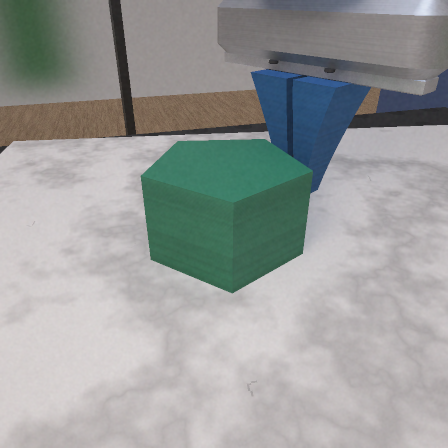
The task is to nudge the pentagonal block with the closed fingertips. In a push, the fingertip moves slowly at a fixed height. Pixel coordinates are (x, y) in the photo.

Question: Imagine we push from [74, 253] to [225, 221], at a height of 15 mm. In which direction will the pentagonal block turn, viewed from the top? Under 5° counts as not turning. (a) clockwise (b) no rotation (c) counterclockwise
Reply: b
